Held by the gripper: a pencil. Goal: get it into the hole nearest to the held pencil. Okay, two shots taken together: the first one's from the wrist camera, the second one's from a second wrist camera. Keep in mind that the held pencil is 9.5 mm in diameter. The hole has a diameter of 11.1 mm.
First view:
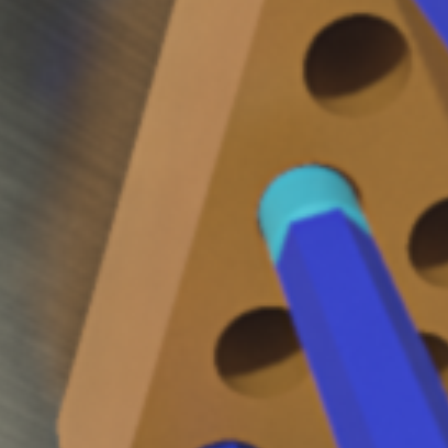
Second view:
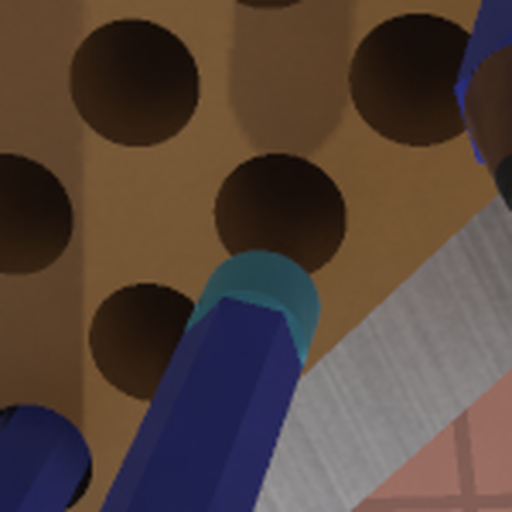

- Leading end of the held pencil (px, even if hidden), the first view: (306, 207)
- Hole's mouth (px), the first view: (310, 213)
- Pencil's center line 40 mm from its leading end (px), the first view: (391, 416)
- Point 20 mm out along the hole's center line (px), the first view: (350, 305)
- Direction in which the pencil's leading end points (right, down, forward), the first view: [-0.23, -0.40, 0.89]
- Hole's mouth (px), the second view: (279, 216)
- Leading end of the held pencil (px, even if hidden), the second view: (263, 301)
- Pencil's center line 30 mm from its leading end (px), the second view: (196, 464)
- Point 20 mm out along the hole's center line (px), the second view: (238, 303)
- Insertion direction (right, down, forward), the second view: [0.28, -0.33, 0.90]
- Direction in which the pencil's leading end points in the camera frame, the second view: [0.28, -0.35, 0.89]
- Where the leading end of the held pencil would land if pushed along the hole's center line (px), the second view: (277, 269)
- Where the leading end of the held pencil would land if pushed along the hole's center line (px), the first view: (292, 176)
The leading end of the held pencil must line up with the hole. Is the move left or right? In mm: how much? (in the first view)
Right, 0.2 mm
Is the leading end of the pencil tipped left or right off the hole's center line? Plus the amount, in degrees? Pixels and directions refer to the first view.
0°
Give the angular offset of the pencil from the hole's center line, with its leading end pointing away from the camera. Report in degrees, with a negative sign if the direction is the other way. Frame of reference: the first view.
1
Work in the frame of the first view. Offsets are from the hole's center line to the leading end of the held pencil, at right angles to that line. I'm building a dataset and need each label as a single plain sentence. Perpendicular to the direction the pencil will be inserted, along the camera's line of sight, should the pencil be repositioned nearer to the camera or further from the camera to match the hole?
It should be repositioned further from the camera.
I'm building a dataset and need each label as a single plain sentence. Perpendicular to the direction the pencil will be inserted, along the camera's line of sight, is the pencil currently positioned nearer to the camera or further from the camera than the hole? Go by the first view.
It is positioned nearer to the camera.
